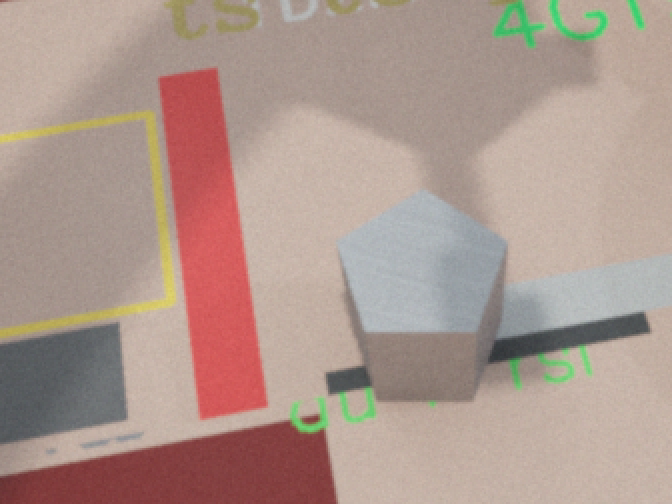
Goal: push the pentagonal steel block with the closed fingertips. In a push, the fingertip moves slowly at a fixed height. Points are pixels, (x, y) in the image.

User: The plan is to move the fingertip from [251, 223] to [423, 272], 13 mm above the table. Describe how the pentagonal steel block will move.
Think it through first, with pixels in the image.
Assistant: In the image, it goes mostly right.
The center of mass is at [424, 306]. Projected to the push's height, it's at [424, 321].
The push's line passes above the center of mass.
Pushing right, above the center of mass, turns it clockwise.
Answer: It slides, and turns clockwise by about 30° (seen from above).
